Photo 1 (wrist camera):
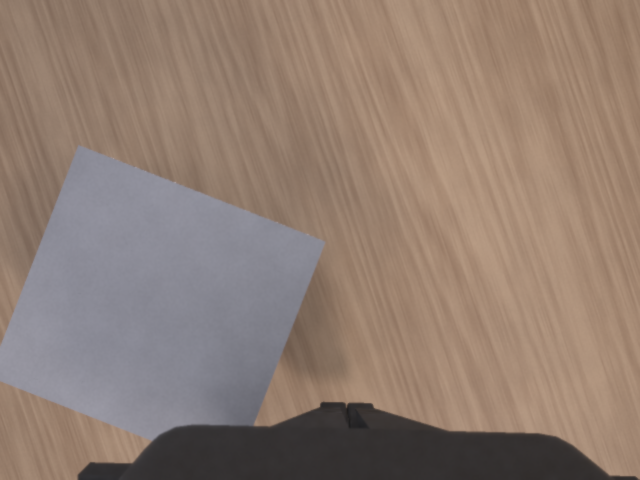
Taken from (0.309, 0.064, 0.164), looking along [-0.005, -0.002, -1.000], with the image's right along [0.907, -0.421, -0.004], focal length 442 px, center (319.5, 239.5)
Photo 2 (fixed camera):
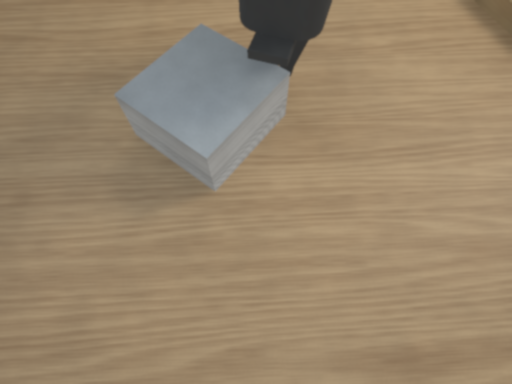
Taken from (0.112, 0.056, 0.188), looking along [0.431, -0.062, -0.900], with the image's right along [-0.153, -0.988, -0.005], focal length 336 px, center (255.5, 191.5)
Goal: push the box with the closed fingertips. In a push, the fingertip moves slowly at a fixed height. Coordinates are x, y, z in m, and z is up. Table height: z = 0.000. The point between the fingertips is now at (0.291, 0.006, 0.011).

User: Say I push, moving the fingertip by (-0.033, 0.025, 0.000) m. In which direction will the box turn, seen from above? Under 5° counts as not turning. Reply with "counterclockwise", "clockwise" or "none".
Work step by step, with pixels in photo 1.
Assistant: The push goes from (346, 412) to (230, 387).
In photo 1, it goes mostly left.
The center of mass is at (179, 299). Projected to the push's height, it's at (186, 296).
The push's line passes below the center of mass.
Pushing left, below the center of mass, turns it clockwise.
Answer: clockwise
